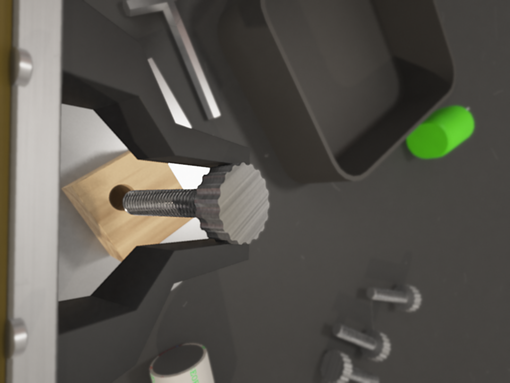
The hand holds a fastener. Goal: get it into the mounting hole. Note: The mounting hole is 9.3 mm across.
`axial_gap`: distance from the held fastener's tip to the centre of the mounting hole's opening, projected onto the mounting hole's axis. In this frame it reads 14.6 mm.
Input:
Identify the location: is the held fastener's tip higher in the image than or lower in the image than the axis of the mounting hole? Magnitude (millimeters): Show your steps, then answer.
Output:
Tip at (133, 202), mounting hole at (123, 197)
Gap along the axis ≈ 14.6 mm
Pushed straight in, it lands at (122, 202)
Its miss has a component of 5.0 px down in the image
Scale that way ≈ 2.92 px/mm
Offset = 5.0 / 2.92 = 1.7 mm
Answer: 1.7 mm lower
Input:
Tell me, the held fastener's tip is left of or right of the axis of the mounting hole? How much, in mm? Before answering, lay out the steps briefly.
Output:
Tip at (133, 202), mounting hole at (123, 197)
Gap along the axis ≈ 14.6 mm
Pushed straight in, it lands at (122, 202)
Its miss has a component of 0.9 px left
Scale that way ≈ 3.03 px/mm
Offset = 0.9 / 3.03 = 0.3 mm
Answer: 0.3 mm left
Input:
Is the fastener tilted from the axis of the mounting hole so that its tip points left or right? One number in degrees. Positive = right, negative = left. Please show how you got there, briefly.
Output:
Tip at (133, 202)
30 mm back along its center line: (202, 203)
If it were straight, that would be at (167, 203)
The difference has a component of 37.4 px right
At about 3.77 px/mm, that's 37.4 / 3.77 = 9.9 mm
Its tail end leans asin(9.9 / 30) = 19° that way, so its tip points left
Answer: -19
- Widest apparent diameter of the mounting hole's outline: 28 px
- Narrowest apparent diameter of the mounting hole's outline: 27 px
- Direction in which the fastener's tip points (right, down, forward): [-0.80, 0.00, 0.60]
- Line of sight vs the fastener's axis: 34 degrees
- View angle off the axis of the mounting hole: 13 degrees
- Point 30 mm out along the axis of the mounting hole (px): (150, 196)
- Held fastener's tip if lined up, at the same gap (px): (134, 197)
